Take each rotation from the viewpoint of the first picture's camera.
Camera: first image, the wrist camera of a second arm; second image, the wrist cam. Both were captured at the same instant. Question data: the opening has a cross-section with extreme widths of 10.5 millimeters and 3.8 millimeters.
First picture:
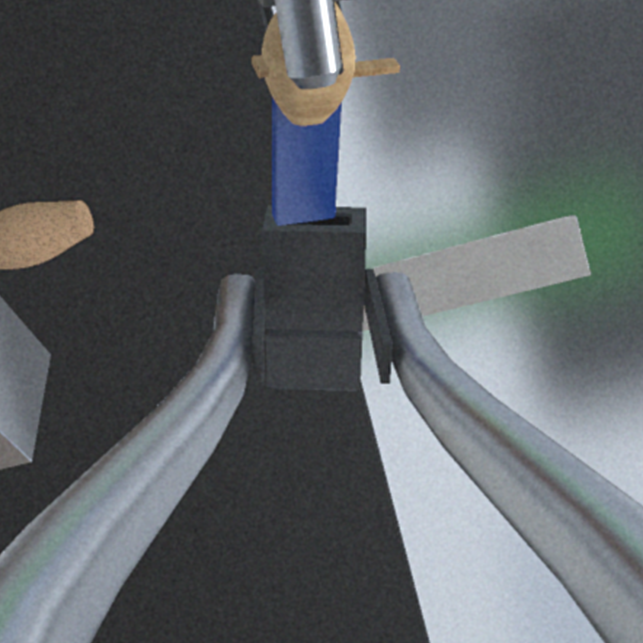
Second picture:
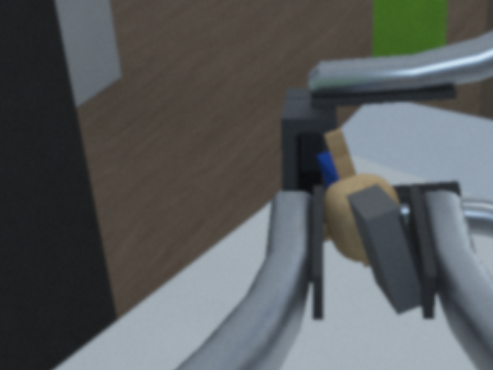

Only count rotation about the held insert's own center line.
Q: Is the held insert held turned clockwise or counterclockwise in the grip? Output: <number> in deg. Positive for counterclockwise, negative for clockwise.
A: +18.4
